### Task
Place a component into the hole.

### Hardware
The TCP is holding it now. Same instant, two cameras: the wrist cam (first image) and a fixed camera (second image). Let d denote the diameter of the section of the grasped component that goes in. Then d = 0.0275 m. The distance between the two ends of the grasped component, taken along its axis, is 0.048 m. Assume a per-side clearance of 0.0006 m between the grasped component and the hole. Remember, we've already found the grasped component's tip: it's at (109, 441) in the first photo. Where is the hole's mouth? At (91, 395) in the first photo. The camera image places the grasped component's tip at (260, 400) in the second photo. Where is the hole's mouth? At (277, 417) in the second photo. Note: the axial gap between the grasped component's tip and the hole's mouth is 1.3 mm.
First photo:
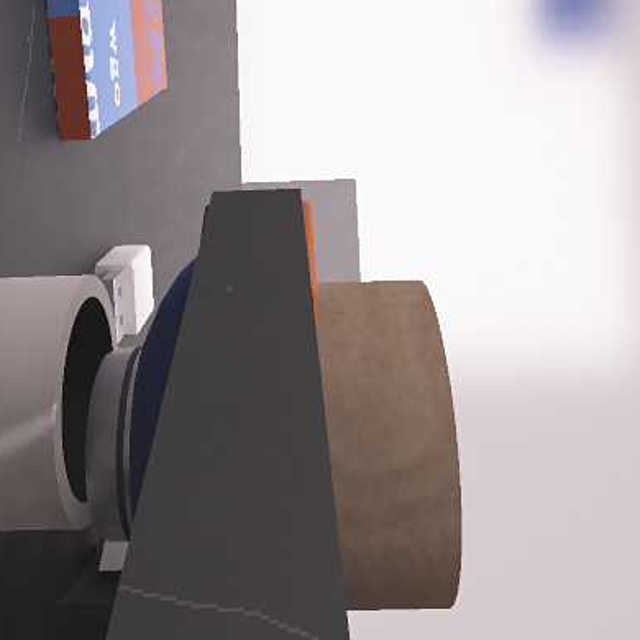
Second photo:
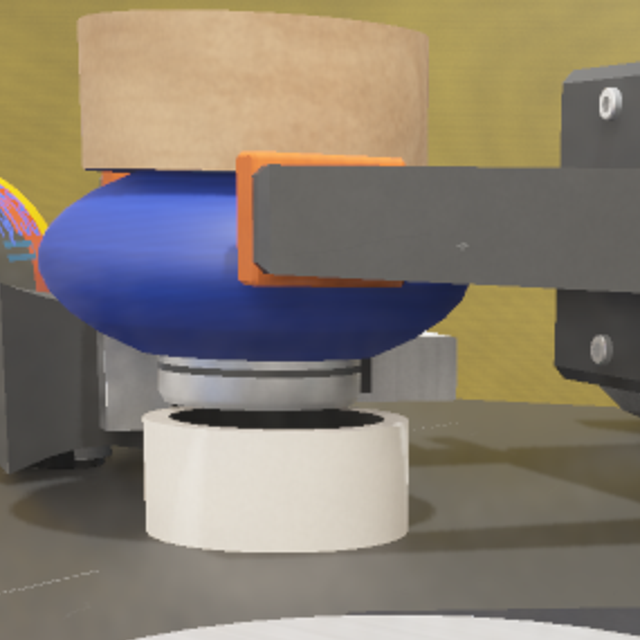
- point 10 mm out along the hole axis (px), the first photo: (159, 393)
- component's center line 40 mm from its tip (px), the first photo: (373, 434)
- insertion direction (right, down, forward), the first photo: [-1.00, 0.04, 0.03]
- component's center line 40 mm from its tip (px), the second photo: (256, 97)
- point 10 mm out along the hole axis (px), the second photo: (276, 341)
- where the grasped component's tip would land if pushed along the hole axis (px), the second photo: (260, 409)
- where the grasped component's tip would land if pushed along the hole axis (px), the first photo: (100, 441)
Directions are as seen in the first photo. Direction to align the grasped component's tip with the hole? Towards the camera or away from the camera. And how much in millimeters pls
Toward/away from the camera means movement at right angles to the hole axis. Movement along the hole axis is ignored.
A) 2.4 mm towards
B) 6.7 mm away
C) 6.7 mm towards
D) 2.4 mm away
C
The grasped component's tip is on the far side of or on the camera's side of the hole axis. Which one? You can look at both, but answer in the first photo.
far side
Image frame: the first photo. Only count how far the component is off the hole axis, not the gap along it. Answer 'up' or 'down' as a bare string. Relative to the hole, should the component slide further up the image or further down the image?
up
